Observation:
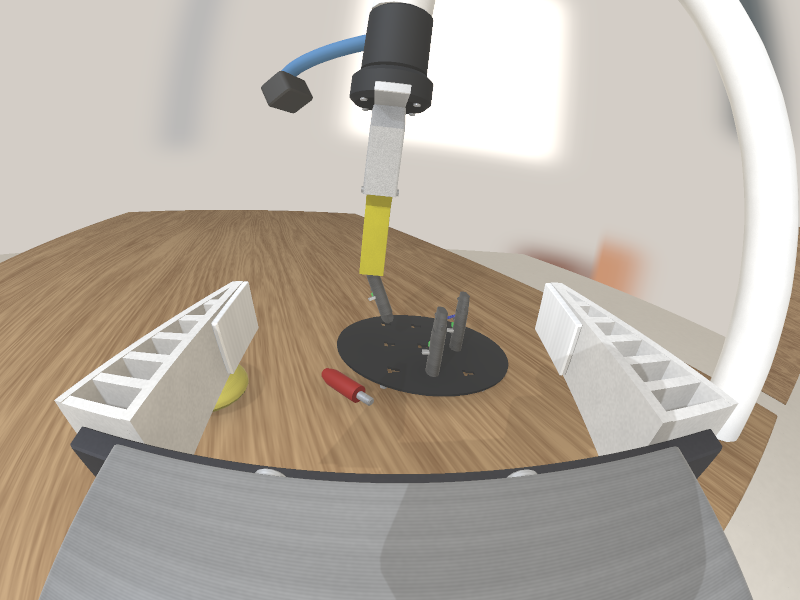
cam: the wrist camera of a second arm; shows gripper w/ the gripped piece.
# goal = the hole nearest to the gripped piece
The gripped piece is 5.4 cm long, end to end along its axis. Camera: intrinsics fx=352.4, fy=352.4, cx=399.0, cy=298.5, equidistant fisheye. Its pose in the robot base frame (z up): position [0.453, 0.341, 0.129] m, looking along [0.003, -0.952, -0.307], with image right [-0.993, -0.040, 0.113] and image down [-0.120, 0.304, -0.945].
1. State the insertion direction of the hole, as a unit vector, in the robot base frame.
[0.00, 0.00, -1.00]
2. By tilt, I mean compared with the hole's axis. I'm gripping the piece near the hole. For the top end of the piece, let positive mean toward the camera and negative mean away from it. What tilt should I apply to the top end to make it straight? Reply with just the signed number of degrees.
7
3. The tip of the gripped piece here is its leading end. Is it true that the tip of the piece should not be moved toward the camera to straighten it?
Yes
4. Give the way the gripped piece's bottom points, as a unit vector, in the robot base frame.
[-0.43, 0.09, -0.90]
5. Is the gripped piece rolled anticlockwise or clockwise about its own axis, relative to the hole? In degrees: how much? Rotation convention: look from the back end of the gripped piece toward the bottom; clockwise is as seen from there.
Hard to tell from this view: probably between 4° clockwise and 41° anticlockwise. I'd look again from closer, or from another side.
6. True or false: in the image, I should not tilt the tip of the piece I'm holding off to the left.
False
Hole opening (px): (389, 344)
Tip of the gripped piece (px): (389, 322)
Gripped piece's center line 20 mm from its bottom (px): (381, 298)
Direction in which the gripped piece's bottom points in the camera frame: [0.32, 0.93, 0.18]
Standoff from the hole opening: 18.4 mm
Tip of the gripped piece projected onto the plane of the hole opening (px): (387, 343)
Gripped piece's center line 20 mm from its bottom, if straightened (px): (392, 298)
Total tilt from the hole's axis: 26°
